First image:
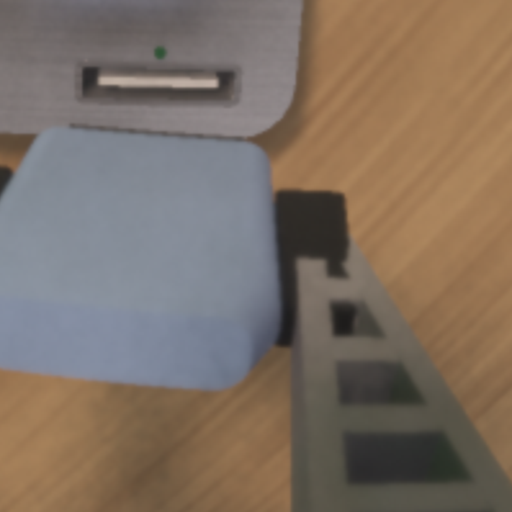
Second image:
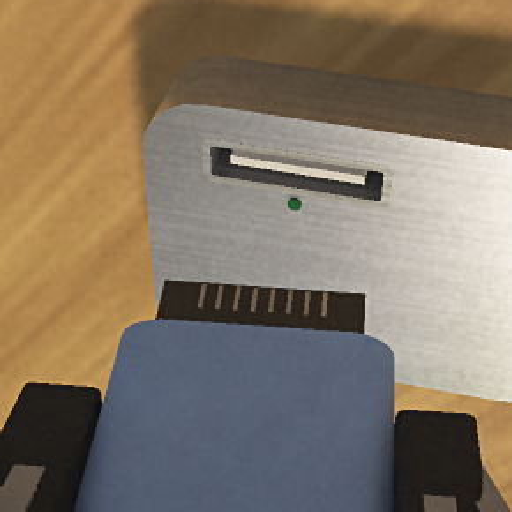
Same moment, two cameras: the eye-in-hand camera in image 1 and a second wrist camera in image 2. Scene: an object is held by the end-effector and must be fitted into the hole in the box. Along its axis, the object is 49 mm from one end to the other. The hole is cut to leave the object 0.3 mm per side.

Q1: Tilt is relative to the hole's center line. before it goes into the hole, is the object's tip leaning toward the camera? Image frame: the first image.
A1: no
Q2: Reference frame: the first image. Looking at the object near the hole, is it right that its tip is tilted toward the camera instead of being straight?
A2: No
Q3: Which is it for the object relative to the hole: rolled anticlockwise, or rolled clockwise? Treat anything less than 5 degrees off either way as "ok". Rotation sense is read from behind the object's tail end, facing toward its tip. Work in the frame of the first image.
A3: ok
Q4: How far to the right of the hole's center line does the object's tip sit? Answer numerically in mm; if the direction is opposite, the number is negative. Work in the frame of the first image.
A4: -2
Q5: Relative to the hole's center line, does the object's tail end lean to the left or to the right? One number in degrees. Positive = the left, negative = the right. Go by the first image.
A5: +7
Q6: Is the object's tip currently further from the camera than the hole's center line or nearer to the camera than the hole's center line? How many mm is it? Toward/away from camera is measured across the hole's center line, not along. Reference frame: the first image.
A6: 0 mm
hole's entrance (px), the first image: (158, 84)
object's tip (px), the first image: (155, 146)
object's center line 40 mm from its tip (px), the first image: (118, 296)
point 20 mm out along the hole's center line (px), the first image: (166, 136)
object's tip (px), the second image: (265, 298)
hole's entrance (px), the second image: (295, 173)
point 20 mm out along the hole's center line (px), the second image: (259, 276)
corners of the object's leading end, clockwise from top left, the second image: (164, 278), (366, 292), (363, 318), (167, 304)
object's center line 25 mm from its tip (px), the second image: (238, 494)
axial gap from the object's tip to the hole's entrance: 23 mm
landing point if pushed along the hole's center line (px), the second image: (307, 175)
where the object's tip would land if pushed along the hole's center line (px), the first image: (148, 84)
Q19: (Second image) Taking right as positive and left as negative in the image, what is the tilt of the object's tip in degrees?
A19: -9°
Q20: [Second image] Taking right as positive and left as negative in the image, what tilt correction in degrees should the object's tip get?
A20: 9°
